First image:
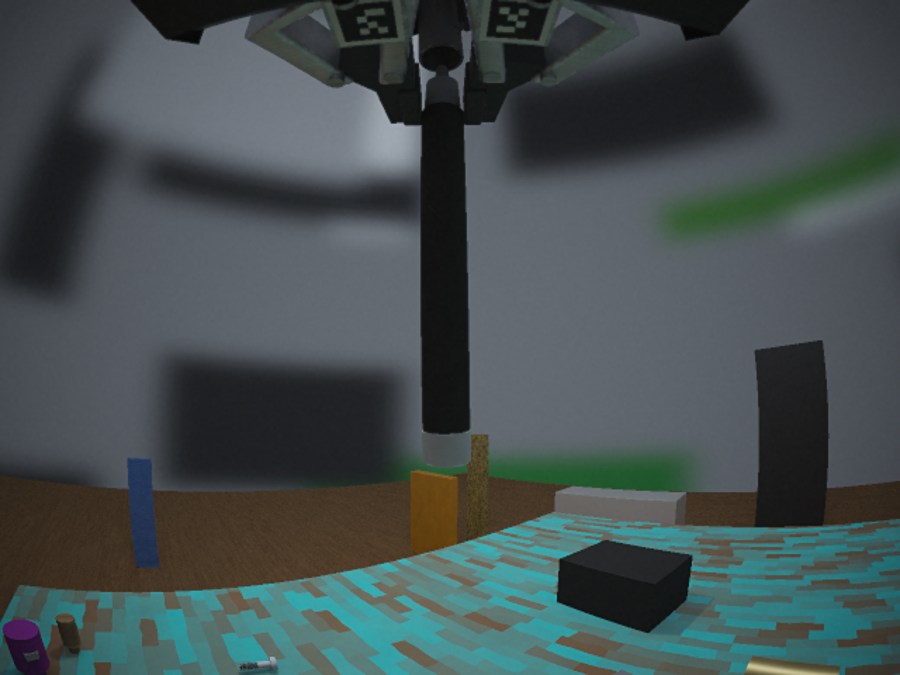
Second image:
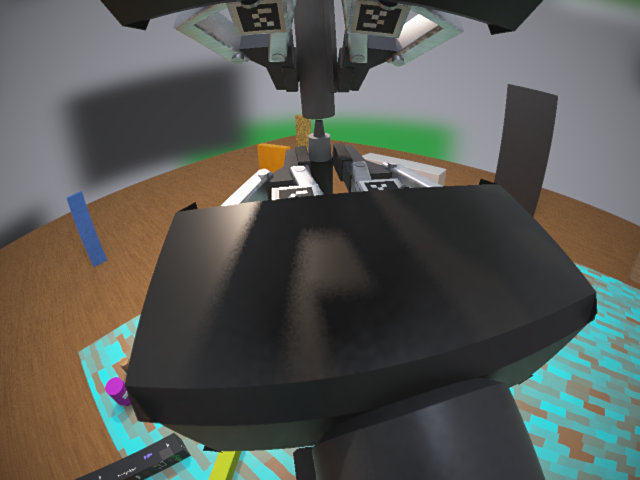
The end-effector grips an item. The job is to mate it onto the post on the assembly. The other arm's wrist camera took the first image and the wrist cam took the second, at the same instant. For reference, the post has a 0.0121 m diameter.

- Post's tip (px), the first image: [442, 68]
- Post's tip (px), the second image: [318, 120]
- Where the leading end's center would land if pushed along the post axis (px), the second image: [318, 121]
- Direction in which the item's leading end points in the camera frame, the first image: [0.05, 1.00, -0.08]
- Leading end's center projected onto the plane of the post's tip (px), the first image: [441, 64]
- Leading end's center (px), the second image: [318, 115]
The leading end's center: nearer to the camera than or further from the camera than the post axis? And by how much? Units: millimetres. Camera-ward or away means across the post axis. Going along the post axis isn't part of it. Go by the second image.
Nearer, 1.9 mm
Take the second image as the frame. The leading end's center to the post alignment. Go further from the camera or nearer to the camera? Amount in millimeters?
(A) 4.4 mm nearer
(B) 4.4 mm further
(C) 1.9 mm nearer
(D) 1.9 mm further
D
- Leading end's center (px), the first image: [441, 59]
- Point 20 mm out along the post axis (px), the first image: [441, 31]
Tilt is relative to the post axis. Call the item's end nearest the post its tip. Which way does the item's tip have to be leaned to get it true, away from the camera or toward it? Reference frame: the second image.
Away
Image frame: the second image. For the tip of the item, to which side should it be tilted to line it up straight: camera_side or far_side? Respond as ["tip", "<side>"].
["tip", "far_side"]
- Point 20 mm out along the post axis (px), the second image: [318, 80]
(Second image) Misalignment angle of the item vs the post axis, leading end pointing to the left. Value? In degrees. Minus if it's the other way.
-2.5
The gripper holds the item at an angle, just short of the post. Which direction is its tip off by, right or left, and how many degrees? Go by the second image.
Right, 2.5 degrees
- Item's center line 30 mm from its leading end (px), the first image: [438, 9]
